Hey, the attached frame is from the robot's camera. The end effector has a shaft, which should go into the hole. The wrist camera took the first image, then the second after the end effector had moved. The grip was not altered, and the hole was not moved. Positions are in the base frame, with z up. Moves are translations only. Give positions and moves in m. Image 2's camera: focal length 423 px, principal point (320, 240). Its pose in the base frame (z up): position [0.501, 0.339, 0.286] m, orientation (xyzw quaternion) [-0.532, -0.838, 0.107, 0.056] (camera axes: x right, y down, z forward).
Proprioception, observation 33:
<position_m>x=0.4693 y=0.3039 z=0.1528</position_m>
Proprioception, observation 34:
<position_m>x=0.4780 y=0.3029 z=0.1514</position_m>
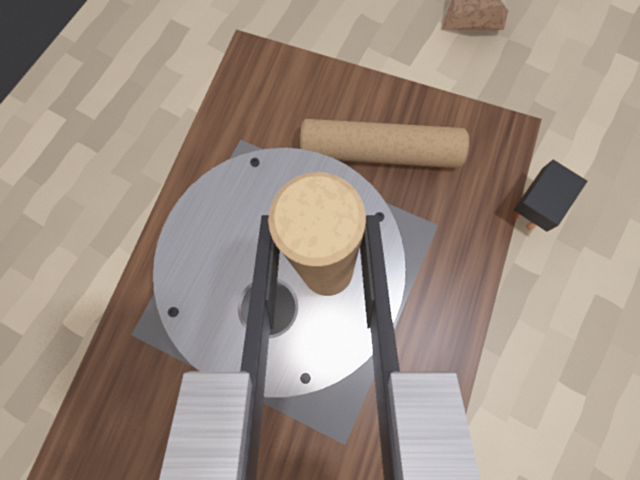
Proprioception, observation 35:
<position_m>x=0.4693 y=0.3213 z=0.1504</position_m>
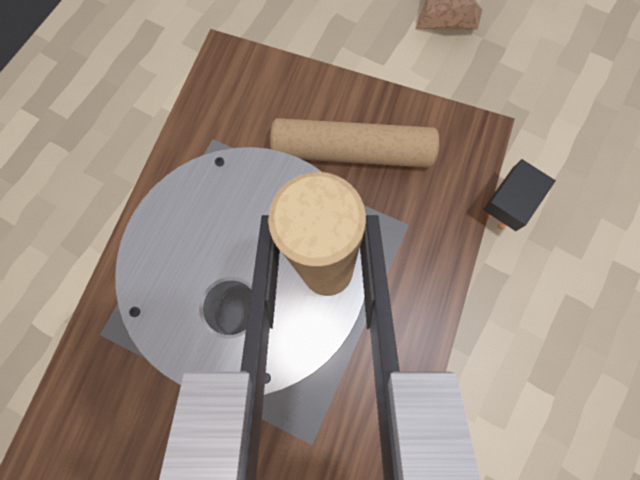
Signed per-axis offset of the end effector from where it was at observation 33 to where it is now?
x=0.0000 y=0.0174 z=-0.0024
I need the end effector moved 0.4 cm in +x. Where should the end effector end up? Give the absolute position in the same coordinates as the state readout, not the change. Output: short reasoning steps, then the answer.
Now at x=0.4693 y=0.3213 z=0.1504
Move by x=0.0040 y=0.0000 z=0.0000
x: 0.4693 + 0.0040 = 0.4733
y: 0.3213 + 0.0000 = 0.3213
z: 0.1504 + 0.0000 = 0.1504
Answer: x=0.4733 y=0.3213 z=0.1504
